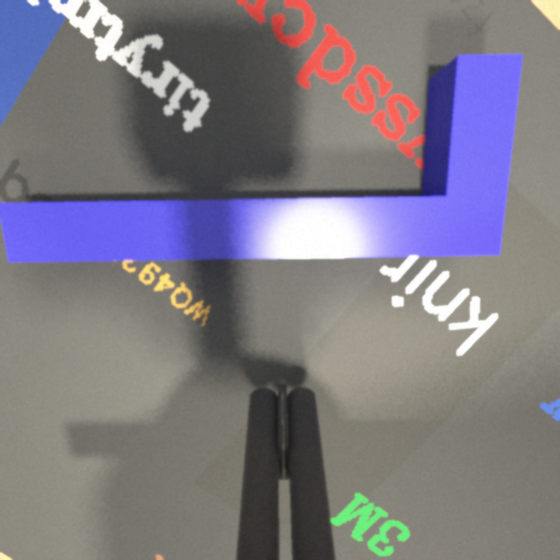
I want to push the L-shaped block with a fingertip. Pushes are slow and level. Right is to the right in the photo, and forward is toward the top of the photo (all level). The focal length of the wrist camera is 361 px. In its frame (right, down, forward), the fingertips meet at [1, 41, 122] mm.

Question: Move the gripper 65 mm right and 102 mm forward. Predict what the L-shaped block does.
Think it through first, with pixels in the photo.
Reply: The push goes from [282, 400] to [514, 68].
In the photo, it goes mostly up.
The center of mass is at [295, 209].
The push's line passes right of the center of mass.
Pushing up, right of the center of mass, turns it counterclockwise.
Answer: It slides, and turns counterclockwise by about 30° (seen from above).
